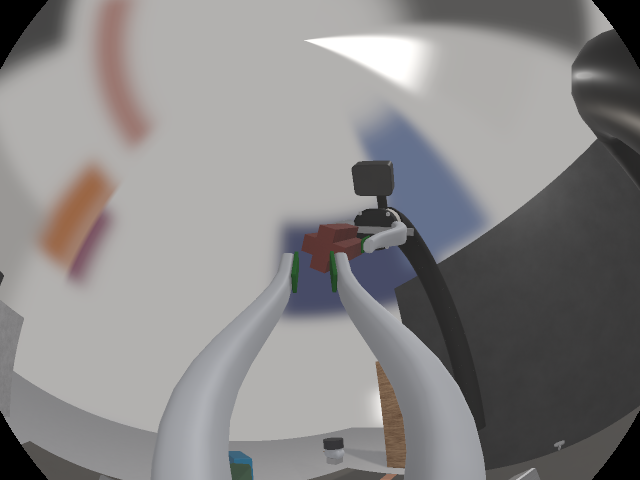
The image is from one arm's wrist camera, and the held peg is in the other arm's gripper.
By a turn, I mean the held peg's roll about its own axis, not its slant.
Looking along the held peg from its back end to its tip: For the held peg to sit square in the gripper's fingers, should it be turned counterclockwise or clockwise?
clockwise

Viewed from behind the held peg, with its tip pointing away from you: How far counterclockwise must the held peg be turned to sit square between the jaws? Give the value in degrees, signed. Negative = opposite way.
-14

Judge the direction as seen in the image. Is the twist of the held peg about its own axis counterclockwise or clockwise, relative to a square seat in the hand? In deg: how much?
clockwise, 14 degrees

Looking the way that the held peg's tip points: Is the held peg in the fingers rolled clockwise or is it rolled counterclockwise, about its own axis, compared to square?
counterclockwise
